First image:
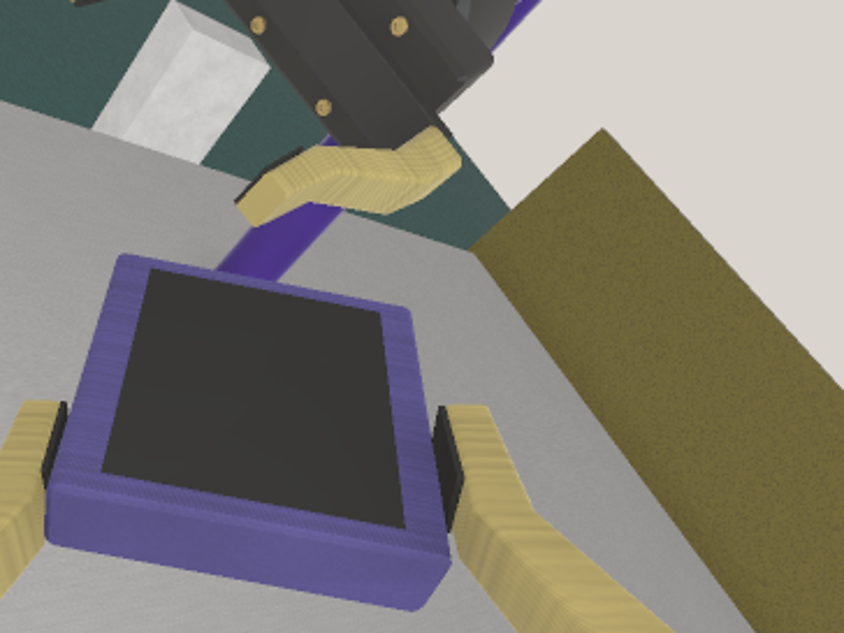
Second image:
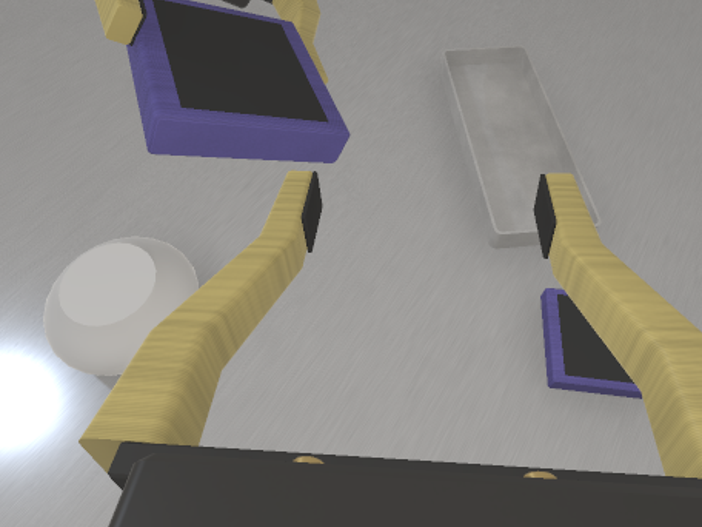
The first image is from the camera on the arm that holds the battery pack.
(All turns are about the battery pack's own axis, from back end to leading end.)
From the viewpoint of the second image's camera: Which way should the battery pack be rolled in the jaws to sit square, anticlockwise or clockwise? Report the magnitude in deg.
Clockwise, 12°

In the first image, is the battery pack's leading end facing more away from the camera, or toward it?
Away
